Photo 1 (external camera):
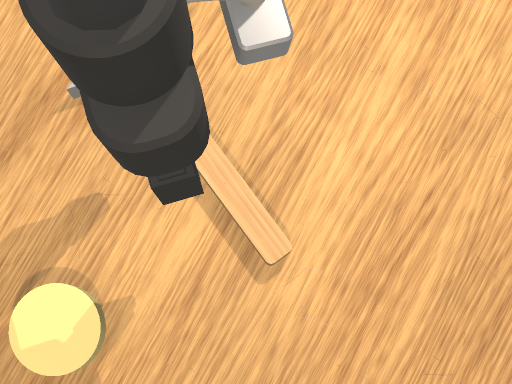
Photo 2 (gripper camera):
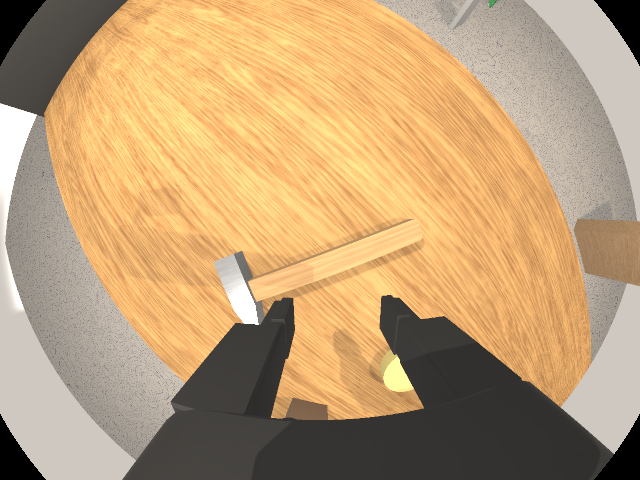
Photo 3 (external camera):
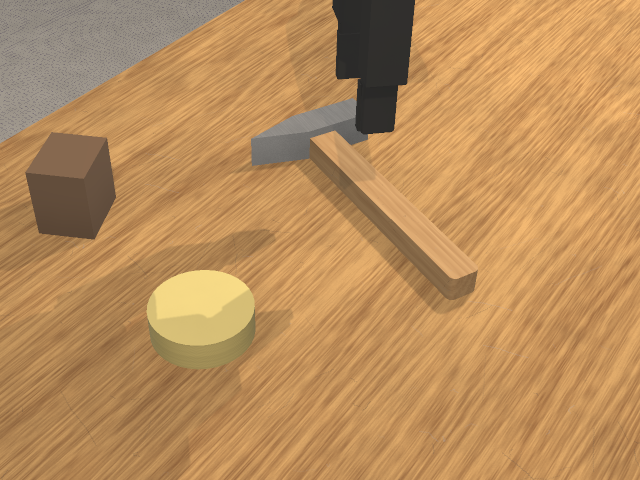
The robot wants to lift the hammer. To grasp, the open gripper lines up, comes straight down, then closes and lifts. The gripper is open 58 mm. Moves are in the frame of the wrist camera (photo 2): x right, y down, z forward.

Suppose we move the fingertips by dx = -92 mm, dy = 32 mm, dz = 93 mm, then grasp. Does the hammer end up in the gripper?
Yes

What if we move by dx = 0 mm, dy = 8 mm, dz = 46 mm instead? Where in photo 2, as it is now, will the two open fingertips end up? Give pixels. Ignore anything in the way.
[300, 306] and [366, 305]

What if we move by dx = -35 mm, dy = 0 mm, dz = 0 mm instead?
[243, 312] and [328, 314]

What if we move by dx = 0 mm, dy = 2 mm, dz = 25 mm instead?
[297, 307] and [371, 305]

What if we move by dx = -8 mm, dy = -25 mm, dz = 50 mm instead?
[291, 268] and [357, 267]

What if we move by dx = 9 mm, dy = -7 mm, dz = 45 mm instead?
[310, 290] and [377, 288]

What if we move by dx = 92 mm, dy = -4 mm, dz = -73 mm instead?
[490, 344] and [555, 320]

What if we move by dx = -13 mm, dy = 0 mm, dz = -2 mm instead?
[274, 315] and [361, 314]
